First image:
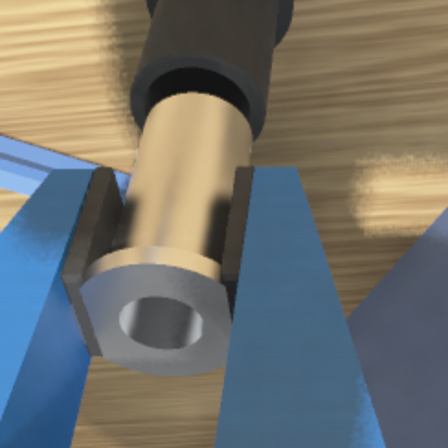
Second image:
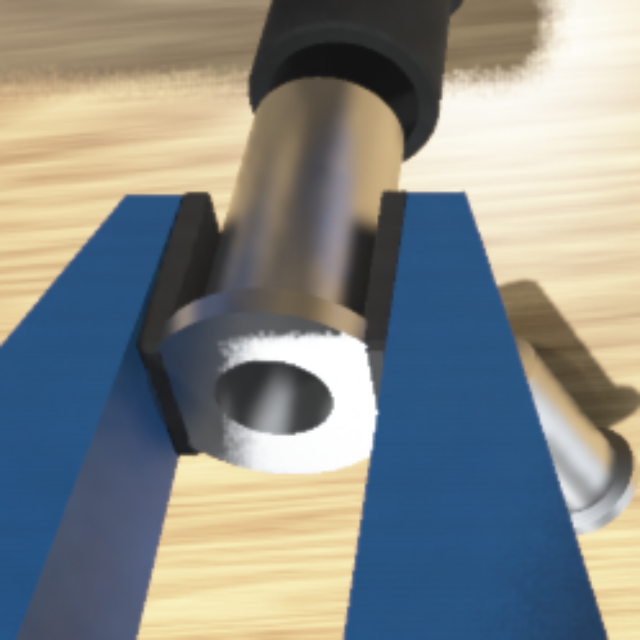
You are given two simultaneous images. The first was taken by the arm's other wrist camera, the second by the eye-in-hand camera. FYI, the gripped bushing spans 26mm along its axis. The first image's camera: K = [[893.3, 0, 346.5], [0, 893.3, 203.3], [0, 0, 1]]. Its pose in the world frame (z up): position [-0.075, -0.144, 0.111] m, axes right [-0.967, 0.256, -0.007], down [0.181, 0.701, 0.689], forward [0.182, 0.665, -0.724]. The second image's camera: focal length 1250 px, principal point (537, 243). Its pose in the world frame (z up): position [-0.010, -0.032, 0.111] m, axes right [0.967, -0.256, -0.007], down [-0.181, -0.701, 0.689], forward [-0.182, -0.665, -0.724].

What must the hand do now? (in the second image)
Shift the gripped bushing 0.7 mm right. Then slide it straight in.
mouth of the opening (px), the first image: (197, 111)
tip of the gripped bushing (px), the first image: (198, 136)
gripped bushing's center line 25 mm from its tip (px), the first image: (164, 311)
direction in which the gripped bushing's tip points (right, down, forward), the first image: [0.01, -0.69, 0.72]
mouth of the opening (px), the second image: (344, 104)
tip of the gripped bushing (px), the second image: (328, 138)
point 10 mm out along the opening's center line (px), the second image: (328, 184)
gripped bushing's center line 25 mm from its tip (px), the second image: (278, 380)
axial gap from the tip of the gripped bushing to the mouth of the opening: 4.5 mm
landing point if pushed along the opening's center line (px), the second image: (335, 104)
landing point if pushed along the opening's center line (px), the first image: (203, 111)
